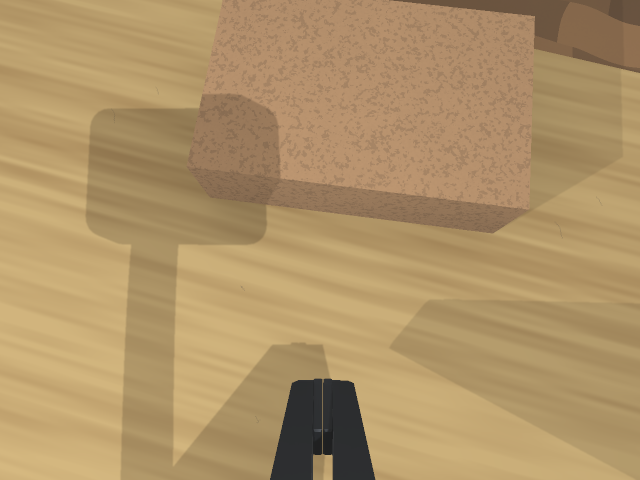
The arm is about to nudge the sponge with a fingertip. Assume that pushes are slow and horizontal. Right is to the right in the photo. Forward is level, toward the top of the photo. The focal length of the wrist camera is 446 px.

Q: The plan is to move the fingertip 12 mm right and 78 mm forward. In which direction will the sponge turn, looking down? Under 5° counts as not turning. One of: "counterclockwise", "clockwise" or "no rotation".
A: no rotation

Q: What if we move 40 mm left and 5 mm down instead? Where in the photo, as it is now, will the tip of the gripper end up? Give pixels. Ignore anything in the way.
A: [183, 388]
